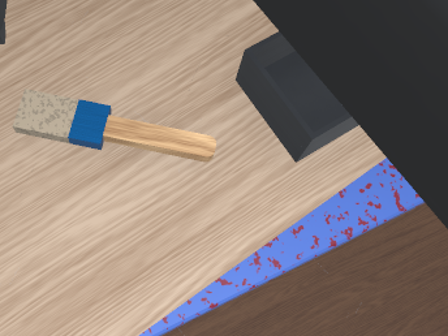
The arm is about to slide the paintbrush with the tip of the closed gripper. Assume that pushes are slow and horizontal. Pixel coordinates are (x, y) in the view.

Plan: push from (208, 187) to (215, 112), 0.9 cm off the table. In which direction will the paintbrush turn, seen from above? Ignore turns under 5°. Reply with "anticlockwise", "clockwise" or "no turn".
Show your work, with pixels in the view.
In the view, it goes mostly up.
The center of mass is at (104, 127).
The push's line passes right of the center of mass.
Pushing up, right of the center of mass, turns it counterclockwise.
Answer: anticlockwise
